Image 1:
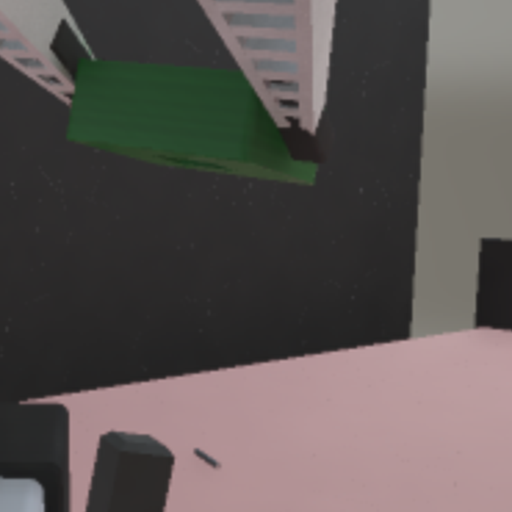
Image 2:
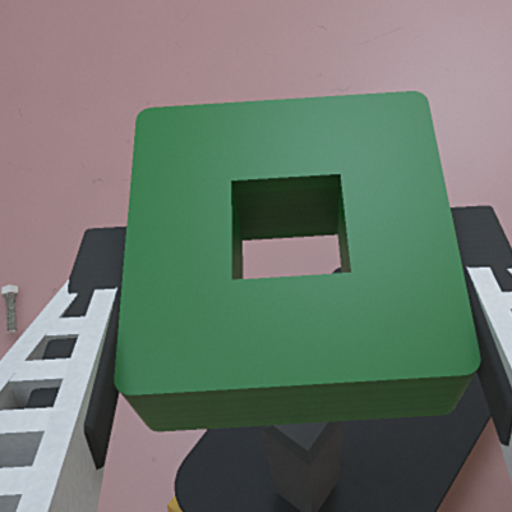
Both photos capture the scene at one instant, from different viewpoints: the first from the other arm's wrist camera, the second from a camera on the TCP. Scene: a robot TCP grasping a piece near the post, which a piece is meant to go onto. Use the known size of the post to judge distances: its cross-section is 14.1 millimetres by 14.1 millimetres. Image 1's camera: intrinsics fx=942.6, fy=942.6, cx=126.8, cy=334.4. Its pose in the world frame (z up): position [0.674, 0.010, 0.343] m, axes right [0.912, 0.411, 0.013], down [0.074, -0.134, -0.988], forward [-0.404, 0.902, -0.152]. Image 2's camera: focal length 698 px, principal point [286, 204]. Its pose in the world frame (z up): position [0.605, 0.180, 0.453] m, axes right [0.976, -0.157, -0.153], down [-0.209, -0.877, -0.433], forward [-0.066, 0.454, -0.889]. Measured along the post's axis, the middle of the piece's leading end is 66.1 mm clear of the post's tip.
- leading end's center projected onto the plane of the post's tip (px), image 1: [139, 437]
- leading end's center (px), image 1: [194, 163]
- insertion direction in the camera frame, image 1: [-0.19, 0.98, 0.08]
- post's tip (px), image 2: [302, 420]

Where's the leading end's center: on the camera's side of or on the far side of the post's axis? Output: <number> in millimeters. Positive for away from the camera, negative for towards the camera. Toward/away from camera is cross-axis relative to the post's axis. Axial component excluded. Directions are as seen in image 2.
1

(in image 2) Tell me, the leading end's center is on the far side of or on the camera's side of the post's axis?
far side
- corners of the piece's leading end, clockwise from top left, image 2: [159, 173], [413, 157], [458, 414], [143, 433]
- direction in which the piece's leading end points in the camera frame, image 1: [-0.16, 0.98, 0.13]
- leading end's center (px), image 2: [292, 281]
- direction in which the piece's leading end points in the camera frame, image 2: [0.04, 0.53, 0.85]
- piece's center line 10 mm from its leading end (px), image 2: [290, 251]

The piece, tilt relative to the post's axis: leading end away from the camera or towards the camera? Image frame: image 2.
away

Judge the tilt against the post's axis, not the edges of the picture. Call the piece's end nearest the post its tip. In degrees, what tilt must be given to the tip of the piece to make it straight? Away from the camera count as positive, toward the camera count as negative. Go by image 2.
-3°
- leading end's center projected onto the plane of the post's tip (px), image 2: [301, 416]
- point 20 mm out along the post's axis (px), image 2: [301, 390]
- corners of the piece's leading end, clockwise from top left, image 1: [62, 138], [245, 162], [315, 185], [155, 164]
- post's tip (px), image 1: [138, 438]
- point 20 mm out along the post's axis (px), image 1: [155, 356]
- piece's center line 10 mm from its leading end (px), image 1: [201, 120]
